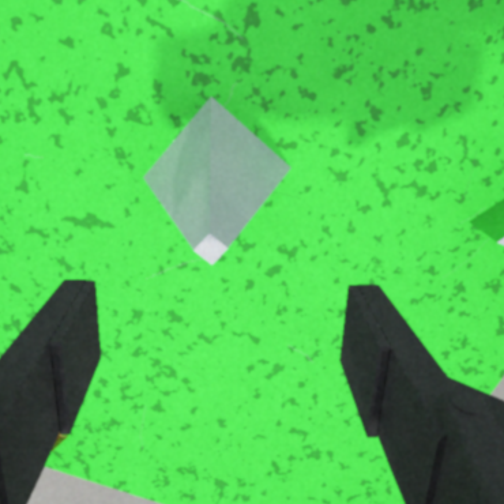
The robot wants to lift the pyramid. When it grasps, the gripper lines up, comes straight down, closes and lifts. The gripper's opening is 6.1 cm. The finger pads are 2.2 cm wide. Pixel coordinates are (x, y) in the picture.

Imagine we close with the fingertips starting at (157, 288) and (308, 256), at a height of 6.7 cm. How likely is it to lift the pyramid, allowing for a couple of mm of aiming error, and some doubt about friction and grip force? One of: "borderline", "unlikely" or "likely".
unlikely
